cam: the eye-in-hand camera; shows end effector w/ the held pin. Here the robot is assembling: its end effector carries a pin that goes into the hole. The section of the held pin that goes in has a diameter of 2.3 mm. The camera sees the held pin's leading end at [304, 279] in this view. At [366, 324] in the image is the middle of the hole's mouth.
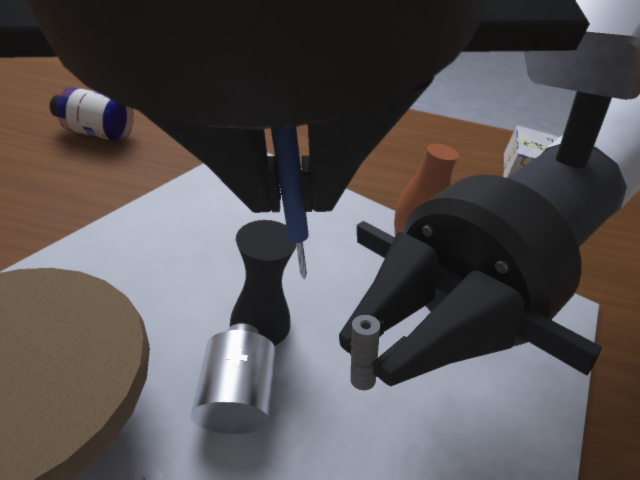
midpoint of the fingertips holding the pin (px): [292, 203]
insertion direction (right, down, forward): [0.01, 0.85, 0.53]
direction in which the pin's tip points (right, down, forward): [0.06, 0.73, 0.68]
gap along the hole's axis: 11 mm
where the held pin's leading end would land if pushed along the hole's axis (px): [305, 303]

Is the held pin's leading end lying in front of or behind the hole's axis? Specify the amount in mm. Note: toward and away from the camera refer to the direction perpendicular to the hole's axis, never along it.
10 mm behind

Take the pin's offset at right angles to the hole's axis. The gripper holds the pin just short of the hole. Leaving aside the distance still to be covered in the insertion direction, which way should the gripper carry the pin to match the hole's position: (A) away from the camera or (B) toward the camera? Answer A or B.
B

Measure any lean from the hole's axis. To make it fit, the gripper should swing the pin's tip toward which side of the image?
Left

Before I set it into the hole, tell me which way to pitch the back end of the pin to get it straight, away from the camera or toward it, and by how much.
Away from the camera by 11°
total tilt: 11 deg
